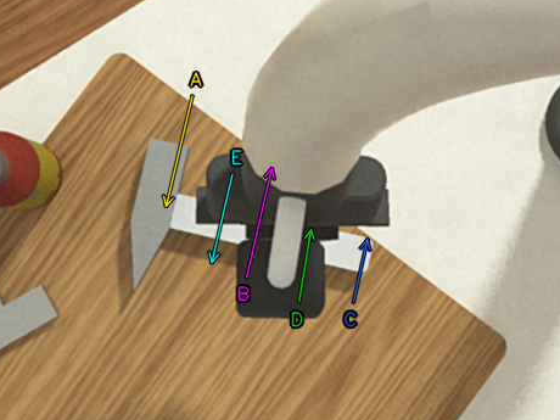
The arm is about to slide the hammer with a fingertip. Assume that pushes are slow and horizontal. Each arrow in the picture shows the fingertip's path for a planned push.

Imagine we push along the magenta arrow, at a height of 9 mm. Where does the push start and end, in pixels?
From (246, 277) to (271, 168)

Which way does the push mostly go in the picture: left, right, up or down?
up

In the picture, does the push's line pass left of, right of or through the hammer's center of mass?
Right of it

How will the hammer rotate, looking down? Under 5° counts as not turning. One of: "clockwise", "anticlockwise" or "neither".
anticlockwise
